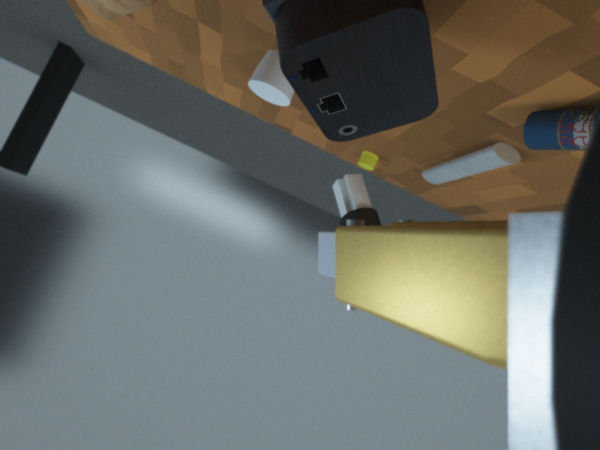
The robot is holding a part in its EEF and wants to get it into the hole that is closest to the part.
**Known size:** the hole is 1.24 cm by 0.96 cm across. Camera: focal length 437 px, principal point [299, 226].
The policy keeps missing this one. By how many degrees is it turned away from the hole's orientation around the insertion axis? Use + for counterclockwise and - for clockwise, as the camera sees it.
-39.8°
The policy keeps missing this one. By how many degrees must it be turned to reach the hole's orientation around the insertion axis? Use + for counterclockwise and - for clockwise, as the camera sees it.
39.8°
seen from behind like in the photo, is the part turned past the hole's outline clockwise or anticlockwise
clockwise
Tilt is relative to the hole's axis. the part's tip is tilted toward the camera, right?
no
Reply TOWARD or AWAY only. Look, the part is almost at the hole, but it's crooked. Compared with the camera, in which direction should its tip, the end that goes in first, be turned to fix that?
TOWARD
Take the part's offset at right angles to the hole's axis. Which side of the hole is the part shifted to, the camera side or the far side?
The far side, 1.4 mm.
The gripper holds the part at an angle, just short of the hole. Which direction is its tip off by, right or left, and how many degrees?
Left, 6.3 degrees
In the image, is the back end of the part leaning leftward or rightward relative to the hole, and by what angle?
Rightward, 6.3°
